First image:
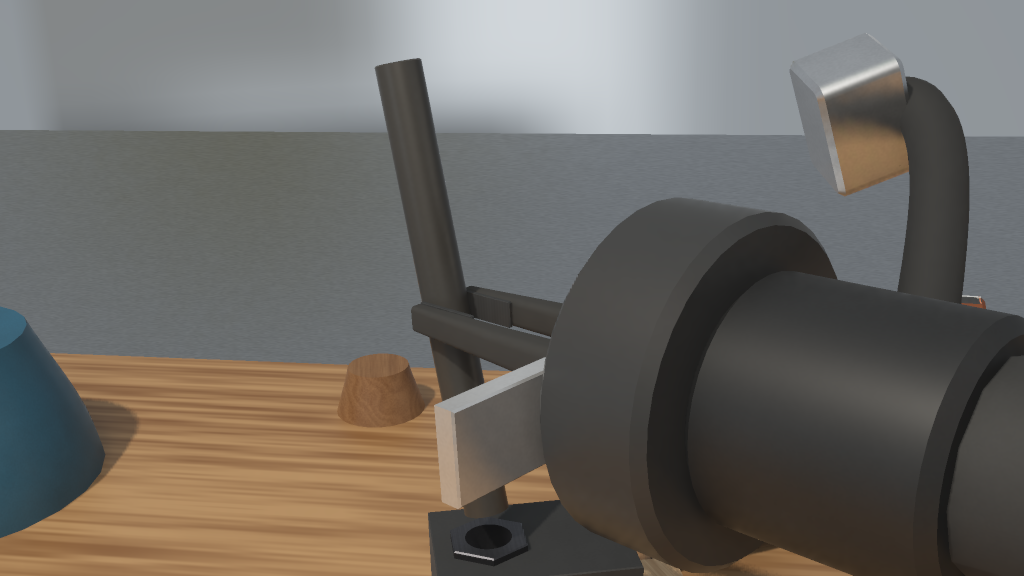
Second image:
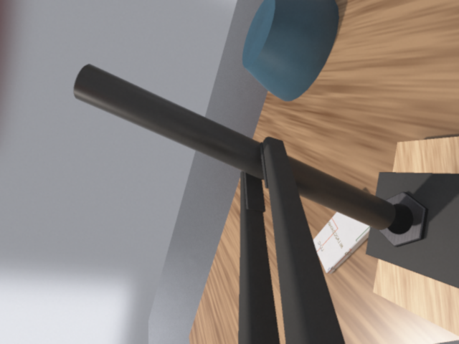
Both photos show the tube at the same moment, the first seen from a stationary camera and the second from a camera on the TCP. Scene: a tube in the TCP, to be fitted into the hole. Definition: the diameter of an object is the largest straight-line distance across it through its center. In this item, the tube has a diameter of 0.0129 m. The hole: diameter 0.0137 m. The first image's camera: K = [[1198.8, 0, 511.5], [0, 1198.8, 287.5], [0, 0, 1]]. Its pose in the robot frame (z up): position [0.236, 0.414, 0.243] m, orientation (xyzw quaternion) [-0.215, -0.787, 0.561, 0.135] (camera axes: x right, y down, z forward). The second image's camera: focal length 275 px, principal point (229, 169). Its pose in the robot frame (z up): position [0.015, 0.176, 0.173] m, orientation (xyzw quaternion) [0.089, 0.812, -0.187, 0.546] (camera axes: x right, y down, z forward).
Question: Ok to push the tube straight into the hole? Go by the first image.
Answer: Not yet. Swing the tube's tail end 9° right and 10° toward the camera, pivoting on its tip. Then slide it straight in.
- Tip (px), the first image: (486, 509)
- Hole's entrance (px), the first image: (488, 536)
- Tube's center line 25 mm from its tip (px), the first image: (470, 426)
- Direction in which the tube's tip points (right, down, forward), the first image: [0.18, 0.97, 0.16]
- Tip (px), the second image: (382, 215)
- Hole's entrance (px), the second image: (398, 218)
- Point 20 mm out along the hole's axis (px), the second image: (363, 211)
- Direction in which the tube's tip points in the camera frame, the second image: [0.90, 0.39, 0.19]
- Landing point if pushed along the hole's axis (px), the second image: (397, 218)
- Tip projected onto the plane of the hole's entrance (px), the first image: (487, 536)
